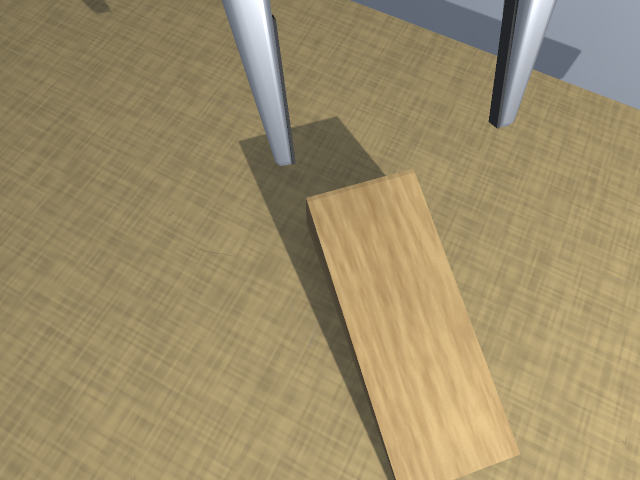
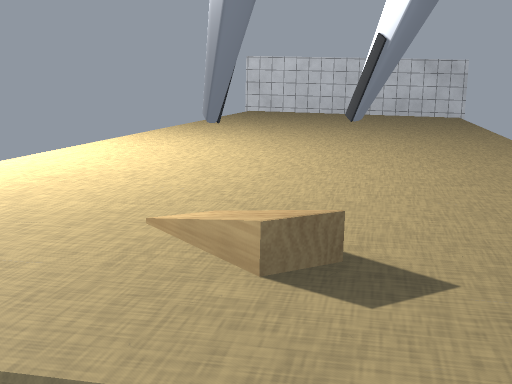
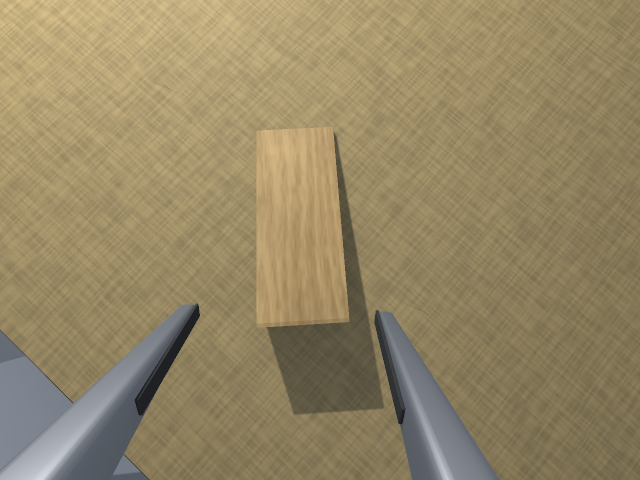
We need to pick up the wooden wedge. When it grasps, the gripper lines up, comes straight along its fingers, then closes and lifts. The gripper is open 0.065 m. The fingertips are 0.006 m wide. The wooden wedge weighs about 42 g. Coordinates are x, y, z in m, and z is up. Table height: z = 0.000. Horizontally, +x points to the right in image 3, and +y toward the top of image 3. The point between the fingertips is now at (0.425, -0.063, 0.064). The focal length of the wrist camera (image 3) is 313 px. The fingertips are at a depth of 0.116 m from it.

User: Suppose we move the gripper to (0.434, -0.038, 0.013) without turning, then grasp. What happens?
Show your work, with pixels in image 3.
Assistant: Open fingertips: (252, 253) and (372, 257)
Their height above the table: 0.013 m
Way in: clear.
The fingers overlap it by 0.009 m from their tips.
Width at the pads: 0.047 m
Once gripped, the pads press on it about 5° from head-on.
Weight: about 42 g
Center of mass: (300, 244)
The pads can hold that.
Answer: It's held firmly, and lifts cleanly.

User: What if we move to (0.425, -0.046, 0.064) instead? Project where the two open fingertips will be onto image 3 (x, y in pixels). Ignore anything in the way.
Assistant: (201, 263) and (373, 269)

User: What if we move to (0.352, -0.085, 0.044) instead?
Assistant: (42, 357) and (196, 363)
